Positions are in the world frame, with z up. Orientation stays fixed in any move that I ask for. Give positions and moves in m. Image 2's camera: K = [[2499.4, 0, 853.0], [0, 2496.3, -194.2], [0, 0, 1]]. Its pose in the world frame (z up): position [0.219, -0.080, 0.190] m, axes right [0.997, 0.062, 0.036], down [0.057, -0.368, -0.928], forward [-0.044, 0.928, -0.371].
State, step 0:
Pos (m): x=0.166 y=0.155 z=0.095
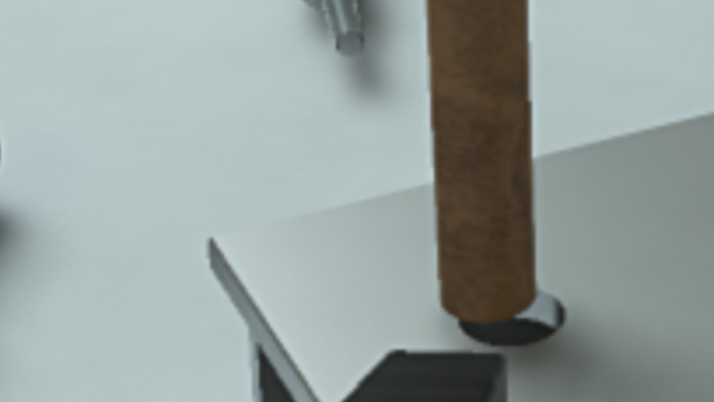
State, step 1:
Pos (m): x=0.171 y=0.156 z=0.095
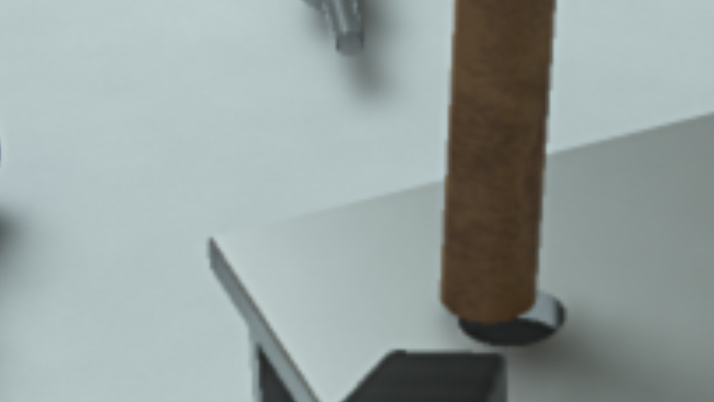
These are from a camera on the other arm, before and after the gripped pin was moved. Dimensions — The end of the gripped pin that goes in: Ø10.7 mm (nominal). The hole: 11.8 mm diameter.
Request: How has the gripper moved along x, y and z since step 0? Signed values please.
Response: x=0.005 y=0.001 z=0.000
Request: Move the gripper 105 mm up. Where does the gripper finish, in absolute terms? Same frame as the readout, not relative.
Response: x=0.171 y=0.156 z=0.200
